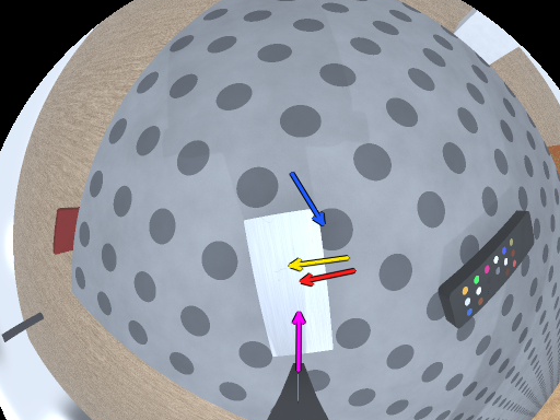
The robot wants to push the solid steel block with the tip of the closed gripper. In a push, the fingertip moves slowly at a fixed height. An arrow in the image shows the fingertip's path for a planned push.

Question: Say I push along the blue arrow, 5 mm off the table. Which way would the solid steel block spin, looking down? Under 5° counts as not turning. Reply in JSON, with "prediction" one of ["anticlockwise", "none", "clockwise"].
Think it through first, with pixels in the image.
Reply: The push goes from [292, 173] to [322, 223].
In the image, it goes mostly down.
The center of mass is at [292, 286].
The push's line passes right of the center of mass.
Pushing down, right of the center of mass, turns it clockwise.
Answer: {"prediction": "clockwise"}
